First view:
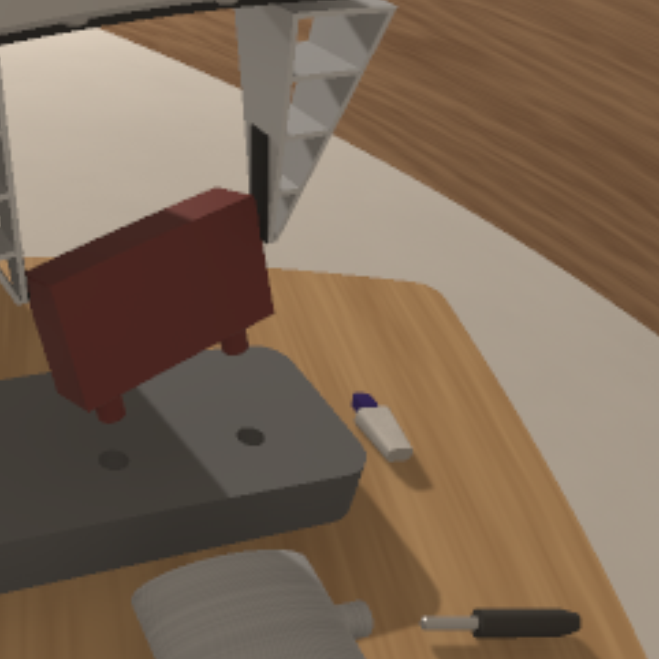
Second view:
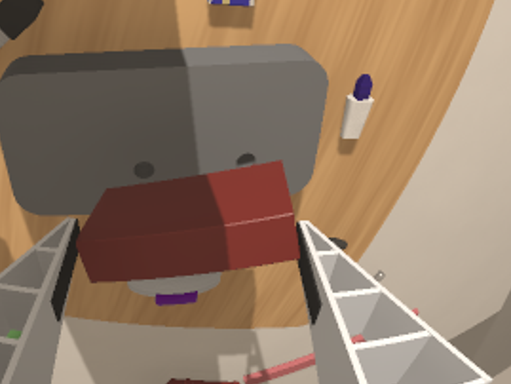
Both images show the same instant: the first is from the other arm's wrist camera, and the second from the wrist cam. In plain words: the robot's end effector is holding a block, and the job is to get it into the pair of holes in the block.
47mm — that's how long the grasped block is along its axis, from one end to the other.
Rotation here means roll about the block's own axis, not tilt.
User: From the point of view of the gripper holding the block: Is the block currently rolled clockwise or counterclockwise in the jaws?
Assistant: Counterclockwise
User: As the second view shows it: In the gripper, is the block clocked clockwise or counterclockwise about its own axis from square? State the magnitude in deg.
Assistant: Counterclockwise, 14°
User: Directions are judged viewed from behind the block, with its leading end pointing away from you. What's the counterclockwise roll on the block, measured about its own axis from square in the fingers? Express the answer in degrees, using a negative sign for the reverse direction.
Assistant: 14
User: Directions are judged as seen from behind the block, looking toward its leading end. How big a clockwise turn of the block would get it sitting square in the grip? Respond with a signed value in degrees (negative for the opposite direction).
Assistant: 14
